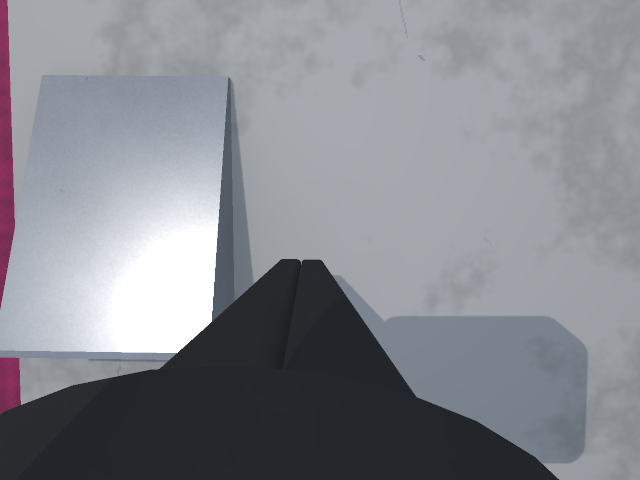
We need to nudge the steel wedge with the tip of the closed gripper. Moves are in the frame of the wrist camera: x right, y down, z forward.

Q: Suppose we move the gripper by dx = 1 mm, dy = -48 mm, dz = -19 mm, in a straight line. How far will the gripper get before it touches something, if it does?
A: All the way

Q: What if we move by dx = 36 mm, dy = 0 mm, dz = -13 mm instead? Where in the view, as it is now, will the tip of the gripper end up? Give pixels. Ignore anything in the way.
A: (437, 273)
